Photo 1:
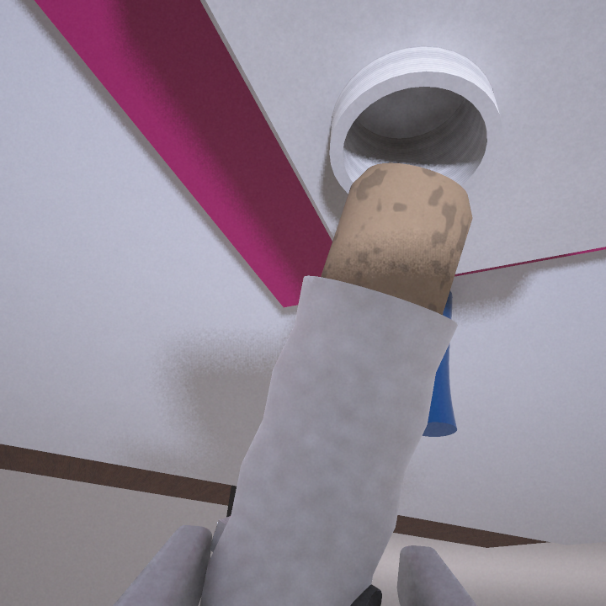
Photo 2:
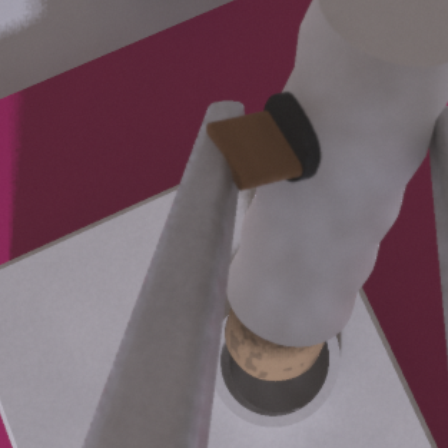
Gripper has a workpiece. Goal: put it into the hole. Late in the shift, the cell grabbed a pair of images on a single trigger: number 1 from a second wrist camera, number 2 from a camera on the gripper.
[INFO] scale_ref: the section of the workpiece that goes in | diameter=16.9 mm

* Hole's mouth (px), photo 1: (412, 153)
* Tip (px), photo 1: (415, 187)
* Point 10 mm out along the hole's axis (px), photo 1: (417, 203)
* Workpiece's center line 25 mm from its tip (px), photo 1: (359, 361)
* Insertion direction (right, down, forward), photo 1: [0.07, -0.82, 0.56]
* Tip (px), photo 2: (270, 343)
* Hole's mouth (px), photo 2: (275, 359)
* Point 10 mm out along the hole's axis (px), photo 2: (272, 358)
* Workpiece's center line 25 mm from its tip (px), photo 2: (302, 258)
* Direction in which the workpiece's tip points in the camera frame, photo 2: [-0.27, 0.70, 0.66]
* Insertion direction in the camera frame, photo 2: [-0.04, 0.27, 0.96]
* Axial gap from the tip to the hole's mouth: 0.41 cm
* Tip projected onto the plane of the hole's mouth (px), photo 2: (271, 344)
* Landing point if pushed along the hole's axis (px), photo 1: (413, 168)
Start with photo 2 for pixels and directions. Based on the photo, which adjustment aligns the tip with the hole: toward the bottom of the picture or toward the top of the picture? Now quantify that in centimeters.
0.26 cm down
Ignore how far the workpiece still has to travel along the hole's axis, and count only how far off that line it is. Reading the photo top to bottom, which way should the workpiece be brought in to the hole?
Toward the bottom
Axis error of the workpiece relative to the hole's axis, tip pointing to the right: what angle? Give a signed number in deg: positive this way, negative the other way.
-14
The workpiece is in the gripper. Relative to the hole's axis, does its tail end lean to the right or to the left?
Right
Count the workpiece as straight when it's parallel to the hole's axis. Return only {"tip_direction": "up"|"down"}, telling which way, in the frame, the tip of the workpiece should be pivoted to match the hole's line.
{"tip_direction": "up"}
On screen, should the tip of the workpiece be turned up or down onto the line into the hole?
up
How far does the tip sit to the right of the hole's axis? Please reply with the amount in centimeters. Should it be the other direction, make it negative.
-0.07
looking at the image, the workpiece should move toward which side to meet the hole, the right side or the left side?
the right side
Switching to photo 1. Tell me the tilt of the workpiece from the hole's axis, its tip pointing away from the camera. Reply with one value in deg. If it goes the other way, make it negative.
-26
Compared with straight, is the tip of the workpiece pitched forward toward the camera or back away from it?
The tip is pitched forward toward the camera.
